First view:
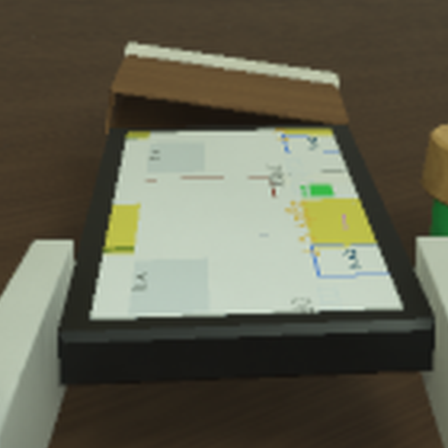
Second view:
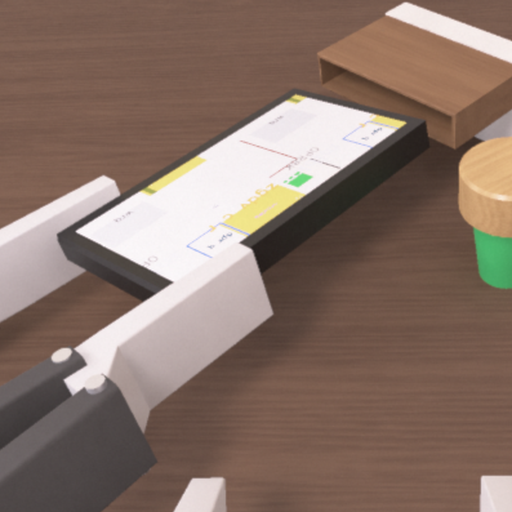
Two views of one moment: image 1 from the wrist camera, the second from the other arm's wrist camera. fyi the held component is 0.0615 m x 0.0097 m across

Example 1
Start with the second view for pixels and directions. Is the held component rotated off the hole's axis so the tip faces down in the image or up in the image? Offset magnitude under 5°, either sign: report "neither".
neither
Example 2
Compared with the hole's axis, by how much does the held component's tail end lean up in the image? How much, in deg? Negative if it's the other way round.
-2
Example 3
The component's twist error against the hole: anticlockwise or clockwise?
The twist error is anticlockwise.
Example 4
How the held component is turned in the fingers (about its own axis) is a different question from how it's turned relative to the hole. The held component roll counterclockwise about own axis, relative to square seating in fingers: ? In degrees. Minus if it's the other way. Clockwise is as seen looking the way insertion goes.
0
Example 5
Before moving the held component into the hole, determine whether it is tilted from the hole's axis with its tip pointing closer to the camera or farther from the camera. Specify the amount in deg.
Farther, 2°
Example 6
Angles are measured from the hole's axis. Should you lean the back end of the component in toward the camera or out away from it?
away
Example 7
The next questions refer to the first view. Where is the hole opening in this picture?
[227, 128]
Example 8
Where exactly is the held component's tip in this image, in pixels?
[229, 142]
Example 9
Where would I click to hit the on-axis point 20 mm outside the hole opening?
[225, 153]
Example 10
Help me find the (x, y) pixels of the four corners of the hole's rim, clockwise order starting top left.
[114, 92], [344, 125], [337, 163], [109, 131]
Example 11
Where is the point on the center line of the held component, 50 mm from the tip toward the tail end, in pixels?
[237, 221]
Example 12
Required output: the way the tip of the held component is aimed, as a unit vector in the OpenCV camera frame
[-0.08, -0.24, 0.97]
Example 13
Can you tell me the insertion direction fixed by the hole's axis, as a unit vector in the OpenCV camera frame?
[-0.04, -0.23, 0.97]
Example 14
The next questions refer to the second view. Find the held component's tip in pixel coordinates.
[360, 114]
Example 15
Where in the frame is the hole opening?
[382, 99]
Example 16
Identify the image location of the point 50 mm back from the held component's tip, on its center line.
[254, 186]
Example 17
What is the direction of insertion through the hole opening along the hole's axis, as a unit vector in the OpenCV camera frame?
[0.69, -0.55, 0.48]
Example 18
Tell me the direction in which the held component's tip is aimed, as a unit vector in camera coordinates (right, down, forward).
[0.65, -0.57, 0.50]
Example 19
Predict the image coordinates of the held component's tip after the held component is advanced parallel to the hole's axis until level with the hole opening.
[384, 100]
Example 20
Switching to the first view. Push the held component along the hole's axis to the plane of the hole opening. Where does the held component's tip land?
[230, 128]
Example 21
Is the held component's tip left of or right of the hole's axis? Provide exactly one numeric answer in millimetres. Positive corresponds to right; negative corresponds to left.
0.8
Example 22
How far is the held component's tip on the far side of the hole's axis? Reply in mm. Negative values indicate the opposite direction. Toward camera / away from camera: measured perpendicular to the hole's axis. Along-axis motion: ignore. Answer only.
-0.1
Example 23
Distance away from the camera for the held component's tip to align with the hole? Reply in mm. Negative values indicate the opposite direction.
0.1
